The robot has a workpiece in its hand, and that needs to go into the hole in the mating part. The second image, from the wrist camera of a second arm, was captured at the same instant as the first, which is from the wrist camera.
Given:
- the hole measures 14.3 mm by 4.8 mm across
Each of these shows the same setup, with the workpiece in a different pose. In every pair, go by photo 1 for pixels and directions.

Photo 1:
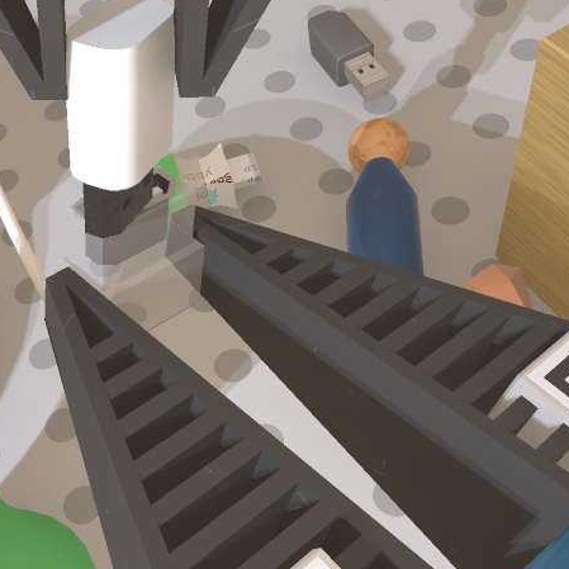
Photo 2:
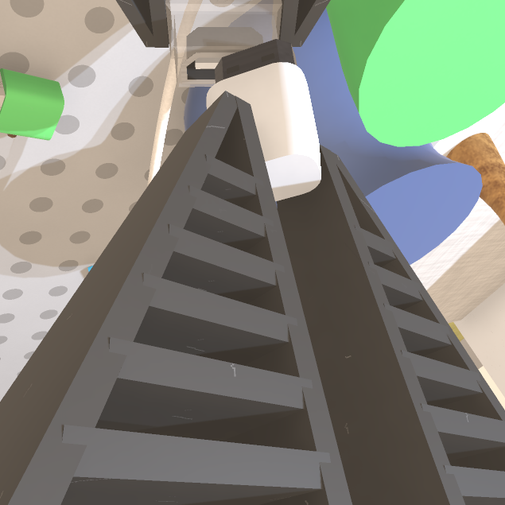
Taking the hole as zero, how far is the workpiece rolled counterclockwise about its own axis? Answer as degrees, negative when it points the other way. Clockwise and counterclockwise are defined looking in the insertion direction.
+22
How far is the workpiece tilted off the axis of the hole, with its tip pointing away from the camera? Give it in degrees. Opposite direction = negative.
-1
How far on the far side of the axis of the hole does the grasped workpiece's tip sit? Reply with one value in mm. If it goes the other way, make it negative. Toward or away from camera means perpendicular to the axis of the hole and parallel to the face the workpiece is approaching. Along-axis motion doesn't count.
-5.4
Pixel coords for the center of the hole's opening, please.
(132, 197)
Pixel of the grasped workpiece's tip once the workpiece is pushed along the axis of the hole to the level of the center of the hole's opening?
(123, 219)

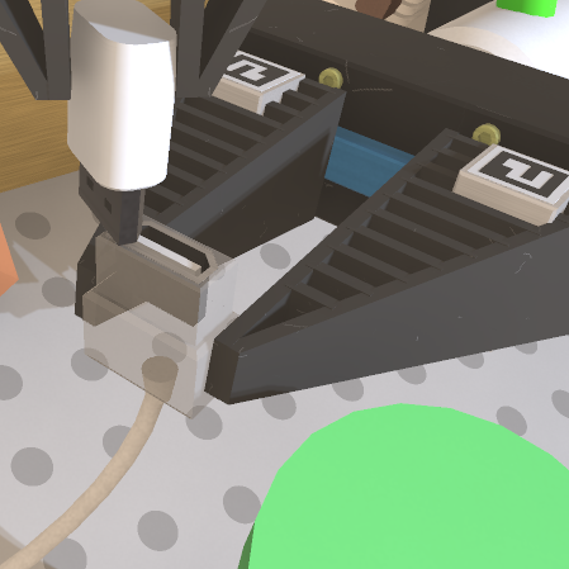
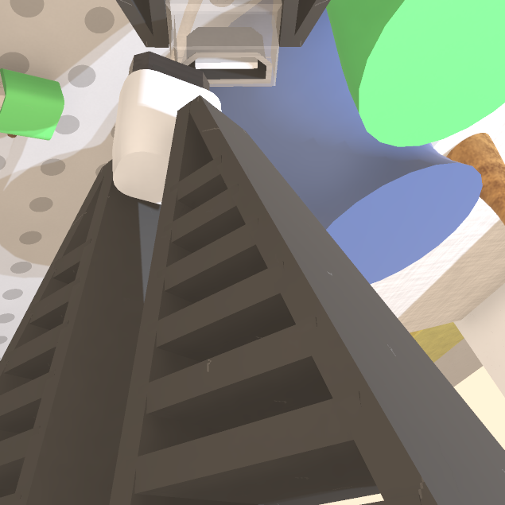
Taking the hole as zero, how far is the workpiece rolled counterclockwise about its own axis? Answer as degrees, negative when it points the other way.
-25
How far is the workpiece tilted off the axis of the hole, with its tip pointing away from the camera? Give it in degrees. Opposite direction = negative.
-3
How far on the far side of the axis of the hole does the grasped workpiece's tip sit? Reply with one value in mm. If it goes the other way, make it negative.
+6.0
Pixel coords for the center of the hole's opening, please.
(166, 247)
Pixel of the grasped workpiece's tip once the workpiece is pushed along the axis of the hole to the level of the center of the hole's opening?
(112, 220)

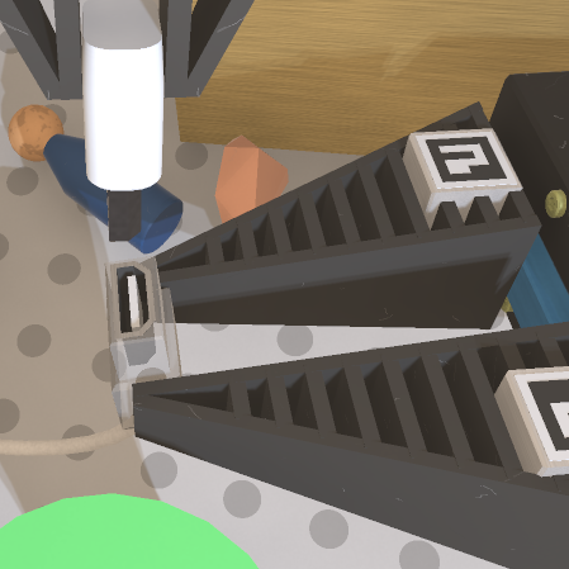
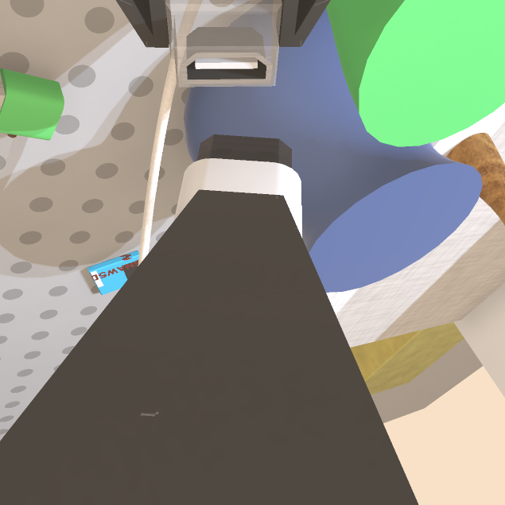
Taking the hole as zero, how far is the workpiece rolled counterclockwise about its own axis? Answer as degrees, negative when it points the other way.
0
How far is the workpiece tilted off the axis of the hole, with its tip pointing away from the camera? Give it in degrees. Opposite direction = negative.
-7
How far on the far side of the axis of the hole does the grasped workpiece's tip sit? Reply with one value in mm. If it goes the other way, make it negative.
-2.2
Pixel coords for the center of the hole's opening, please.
(132, 297)
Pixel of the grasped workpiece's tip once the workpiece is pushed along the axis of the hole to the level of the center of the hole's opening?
(143, 305)
